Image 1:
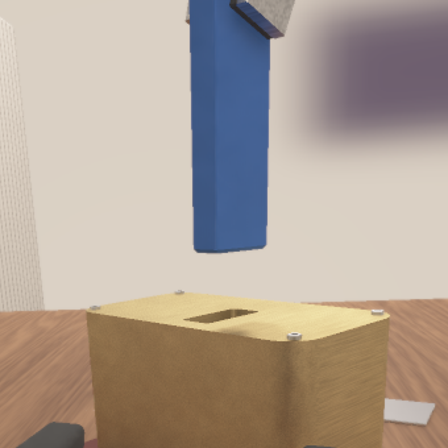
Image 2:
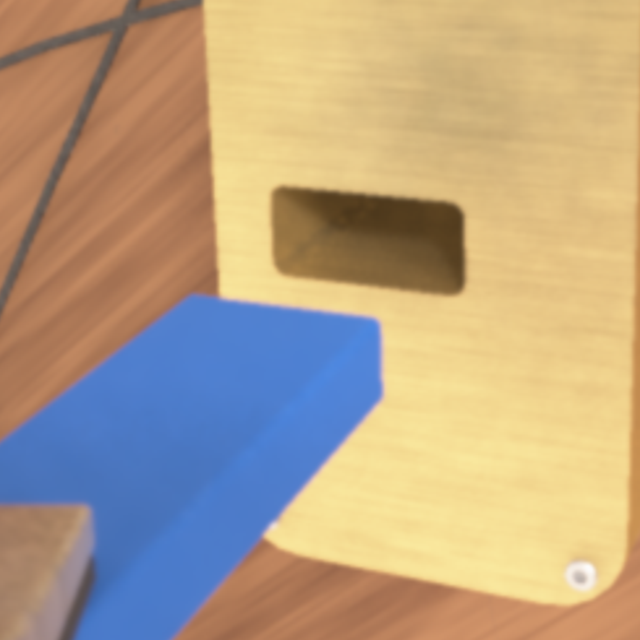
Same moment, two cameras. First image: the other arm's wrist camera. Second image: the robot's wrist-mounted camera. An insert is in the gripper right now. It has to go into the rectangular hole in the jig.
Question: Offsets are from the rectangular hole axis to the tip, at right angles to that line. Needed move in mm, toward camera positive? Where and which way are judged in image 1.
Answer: -4.7 mm

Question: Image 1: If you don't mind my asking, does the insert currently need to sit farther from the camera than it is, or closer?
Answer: farther

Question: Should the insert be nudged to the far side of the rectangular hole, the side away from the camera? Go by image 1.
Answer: Yes

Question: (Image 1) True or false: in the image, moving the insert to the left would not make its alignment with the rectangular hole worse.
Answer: True
